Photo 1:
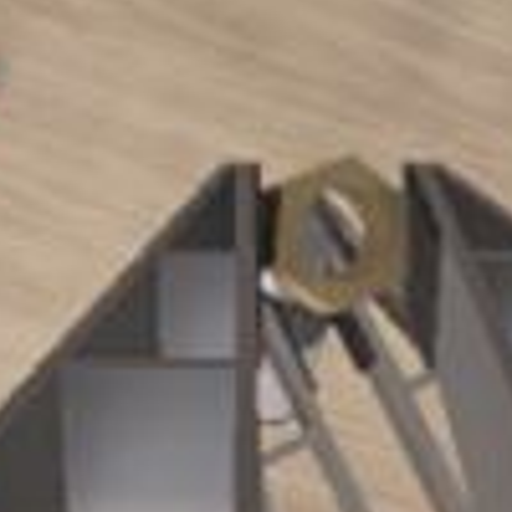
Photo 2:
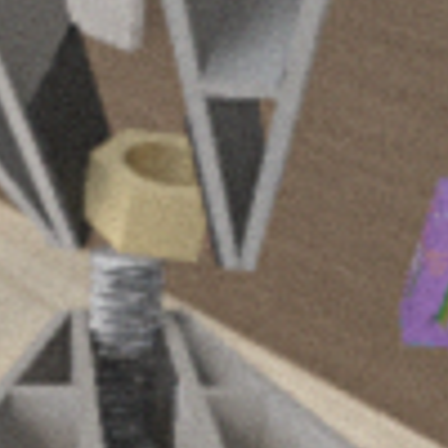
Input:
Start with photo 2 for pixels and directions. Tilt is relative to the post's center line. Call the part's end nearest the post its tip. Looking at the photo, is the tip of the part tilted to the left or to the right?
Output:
To the left.
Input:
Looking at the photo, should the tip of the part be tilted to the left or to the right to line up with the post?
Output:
To the right.
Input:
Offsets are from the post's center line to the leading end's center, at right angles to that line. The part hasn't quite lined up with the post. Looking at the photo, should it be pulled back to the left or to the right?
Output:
It should be pulled back to the left.
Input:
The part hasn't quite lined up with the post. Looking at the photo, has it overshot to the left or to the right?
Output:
It has overshot to the right.
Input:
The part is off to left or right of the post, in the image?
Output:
Right
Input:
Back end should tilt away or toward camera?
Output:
away
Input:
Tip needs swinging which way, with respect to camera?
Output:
Toward the camera.
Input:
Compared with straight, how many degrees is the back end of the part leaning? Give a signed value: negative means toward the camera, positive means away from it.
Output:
-19.9°
